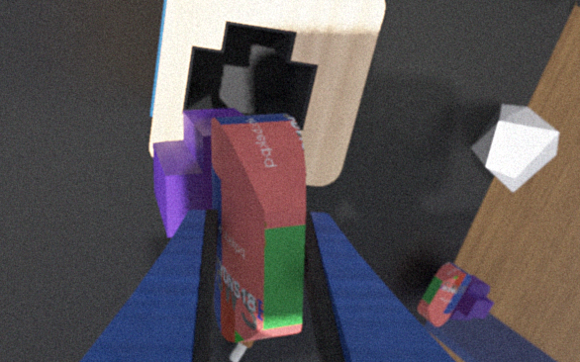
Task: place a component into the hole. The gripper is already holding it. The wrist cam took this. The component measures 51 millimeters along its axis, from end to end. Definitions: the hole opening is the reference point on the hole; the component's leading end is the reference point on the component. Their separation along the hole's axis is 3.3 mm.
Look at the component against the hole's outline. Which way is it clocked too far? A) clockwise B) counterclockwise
B
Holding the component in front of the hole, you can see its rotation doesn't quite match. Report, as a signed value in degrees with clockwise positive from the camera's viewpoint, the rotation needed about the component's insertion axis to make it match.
+9.0 degrees
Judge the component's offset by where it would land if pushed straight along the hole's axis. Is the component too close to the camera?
No.
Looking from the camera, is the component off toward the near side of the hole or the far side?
Far side
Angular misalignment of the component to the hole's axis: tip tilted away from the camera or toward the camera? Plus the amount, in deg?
Away, 4.2°
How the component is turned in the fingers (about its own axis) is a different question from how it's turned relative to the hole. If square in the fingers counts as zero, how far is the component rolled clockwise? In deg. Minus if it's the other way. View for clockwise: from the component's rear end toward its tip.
-1.5
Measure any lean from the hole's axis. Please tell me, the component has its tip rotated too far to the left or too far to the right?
Too far to the left.
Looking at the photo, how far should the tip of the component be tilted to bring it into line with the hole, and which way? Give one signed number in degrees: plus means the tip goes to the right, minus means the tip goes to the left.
10.6°
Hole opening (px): [249, 89]
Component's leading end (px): [202, 154]
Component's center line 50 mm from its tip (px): [280, 263]
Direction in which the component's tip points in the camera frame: [-0.24, -0.24, 0.94]
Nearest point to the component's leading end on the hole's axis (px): [251, 93]
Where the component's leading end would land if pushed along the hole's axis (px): [202, 148]
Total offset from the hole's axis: 16.9 mm
